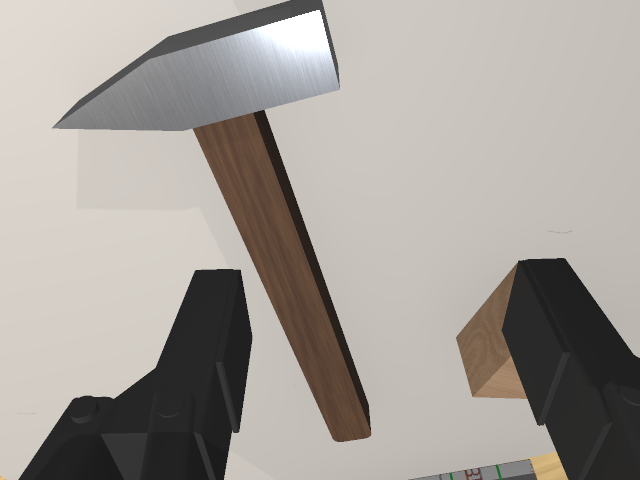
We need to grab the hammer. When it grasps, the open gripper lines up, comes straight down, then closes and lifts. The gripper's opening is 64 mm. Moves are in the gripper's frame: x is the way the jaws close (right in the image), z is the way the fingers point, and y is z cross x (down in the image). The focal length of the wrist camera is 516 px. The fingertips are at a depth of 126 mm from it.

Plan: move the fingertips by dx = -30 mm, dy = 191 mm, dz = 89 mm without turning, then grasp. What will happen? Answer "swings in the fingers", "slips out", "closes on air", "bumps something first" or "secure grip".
bumps something first

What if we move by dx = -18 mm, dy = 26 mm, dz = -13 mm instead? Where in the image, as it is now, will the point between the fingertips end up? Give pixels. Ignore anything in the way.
(310, 411)

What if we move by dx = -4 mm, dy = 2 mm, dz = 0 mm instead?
(359, 308)

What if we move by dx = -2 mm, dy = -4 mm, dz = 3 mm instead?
(367, 280)

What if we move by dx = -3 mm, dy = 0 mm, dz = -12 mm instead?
(368, 338)

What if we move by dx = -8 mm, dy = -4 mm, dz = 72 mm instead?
(335, 151)

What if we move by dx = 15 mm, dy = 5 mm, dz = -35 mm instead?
(466, 441)

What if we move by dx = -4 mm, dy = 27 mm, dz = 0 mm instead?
(361, 371)

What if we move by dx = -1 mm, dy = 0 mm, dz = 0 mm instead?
(373, 300)
